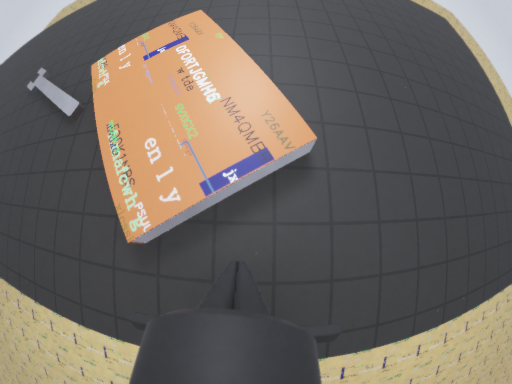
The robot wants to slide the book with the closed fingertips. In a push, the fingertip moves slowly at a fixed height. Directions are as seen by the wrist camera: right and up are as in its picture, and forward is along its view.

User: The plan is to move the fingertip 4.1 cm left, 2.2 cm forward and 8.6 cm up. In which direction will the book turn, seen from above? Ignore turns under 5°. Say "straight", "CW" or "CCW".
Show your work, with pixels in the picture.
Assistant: The push goes from (238, 263) to (184, 131).
In the picture, it goes mostly up.
The center of mass is at (170, 90).
The push's line passes through the center of mass.
Pushing up, through the center of mass, slides it with almost no turn.
Answer: straight
